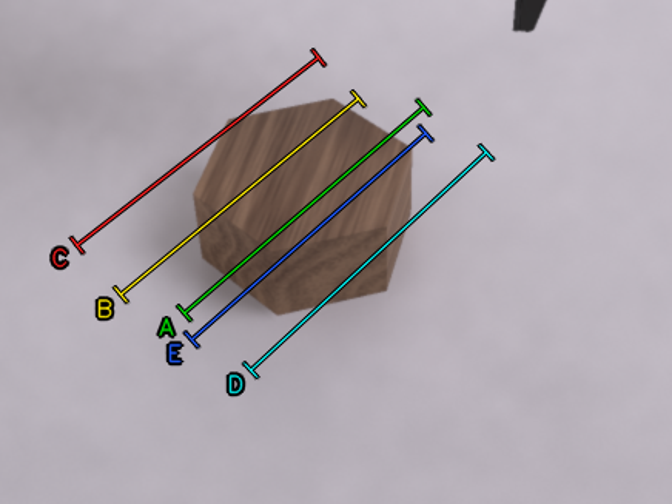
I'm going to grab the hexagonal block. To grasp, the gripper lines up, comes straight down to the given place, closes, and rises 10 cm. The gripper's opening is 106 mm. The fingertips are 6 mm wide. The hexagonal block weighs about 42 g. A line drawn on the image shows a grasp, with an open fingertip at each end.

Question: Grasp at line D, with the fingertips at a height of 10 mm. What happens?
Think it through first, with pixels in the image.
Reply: Open fingertips: (250, 370) and (486, 152)
Way in: clear.
The fingers overlap it by 17 mm from their tips.
They meet a corner or a slope.
That's too steep for friction to hold.
Answer: It slips out as the fingers close.
